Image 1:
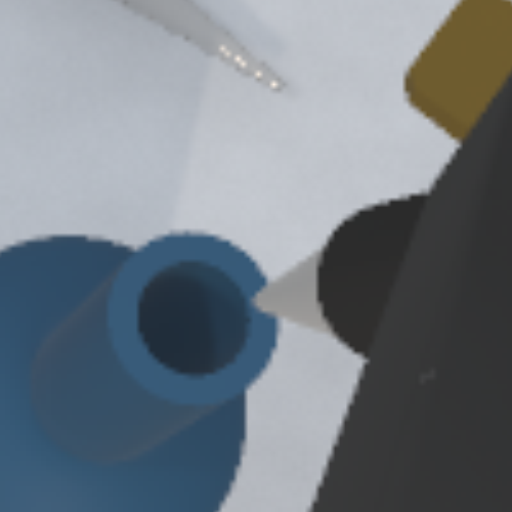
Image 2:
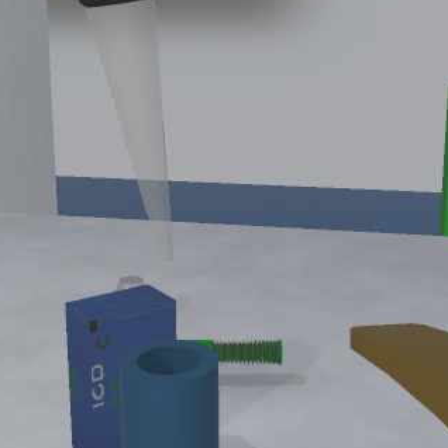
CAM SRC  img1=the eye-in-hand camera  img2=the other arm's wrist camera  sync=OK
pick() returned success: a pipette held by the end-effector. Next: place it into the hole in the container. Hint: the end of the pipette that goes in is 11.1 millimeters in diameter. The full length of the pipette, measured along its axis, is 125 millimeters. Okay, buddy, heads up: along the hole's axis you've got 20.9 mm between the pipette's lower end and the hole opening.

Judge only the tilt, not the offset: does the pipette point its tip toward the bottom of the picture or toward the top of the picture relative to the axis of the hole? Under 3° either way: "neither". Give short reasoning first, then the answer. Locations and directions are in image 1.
Tip at (265, 300)
30 mm back along its center line: (341, 290)
If it were straight, that would be at (358, 233)
The difference has a component of 56.7 px toward the bottom of the picture
At about 11.25 px/mm, that's 56.7 / 11.25 = 5.0 mm
Its rear end leans asin(5.0 / 30) = 10° that way, so its tip points toward the top of the picture
Answer: Up

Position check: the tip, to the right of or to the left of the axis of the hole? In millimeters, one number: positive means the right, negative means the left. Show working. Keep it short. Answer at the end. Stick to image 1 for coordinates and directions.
Tip at (265, 300), hole at (193, 318)
Gap along the axis ≈ 20.9 mm
Pushed straight in, it lands at (212, 338)
Its miss has a component of 19.2 px to the right
Scale that way ≈ 9.09 px/mm
Offset = 19.2 / 9.09 = 2.1 mm
Answer: 2.1

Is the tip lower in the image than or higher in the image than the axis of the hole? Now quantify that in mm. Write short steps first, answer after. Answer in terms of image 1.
Tip at (265, 300), hole at (193, 318)
Gap along the axis ≈ 20.9 mm
Pushed straight in, it lands at (212, 338)
Its miss has a component of 18.6 px toward the bottom of the picture
Scale that way ≈ 9.21 px/mm
Offset = 18.6 / 9.21 = 2.0 mm
Answer: Lower, 2.0 mm

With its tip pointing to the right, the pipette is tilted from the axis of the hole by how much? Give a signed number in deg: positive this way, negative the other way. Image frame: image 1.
2
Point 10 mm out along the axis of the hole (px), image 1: (217, 300)
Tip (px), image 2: (167, 259)
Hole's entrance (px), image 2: (169, 359)
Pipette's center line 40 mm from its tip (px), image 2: (126, 37)
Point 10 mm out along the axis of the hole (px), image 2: (168, 310)
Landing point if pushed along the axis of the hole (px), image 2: (169, 366)
